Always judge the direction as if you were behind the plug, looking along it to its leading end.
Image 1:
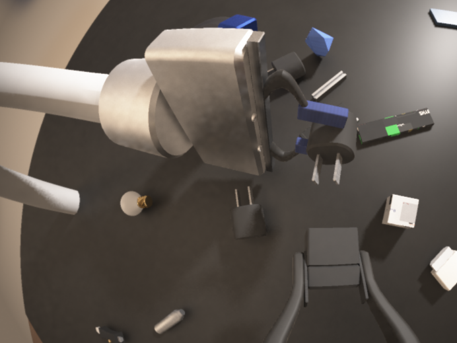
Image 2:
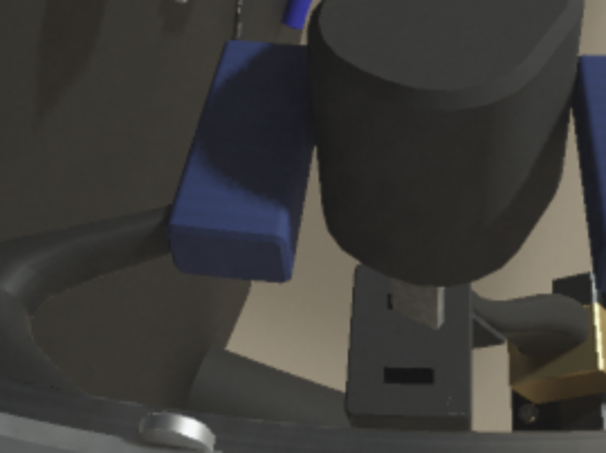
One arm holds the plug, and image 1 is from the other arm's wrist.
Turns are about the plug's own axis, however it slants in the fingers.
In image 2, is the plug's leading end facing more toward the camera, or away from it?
away

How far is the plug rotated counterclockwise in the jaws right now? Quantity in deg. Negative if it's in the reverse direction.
-28

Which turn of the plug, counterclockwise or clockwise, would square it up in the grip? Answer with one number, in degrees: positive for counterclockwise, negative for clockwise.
28

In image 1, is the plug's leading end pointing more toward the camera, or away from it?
toward
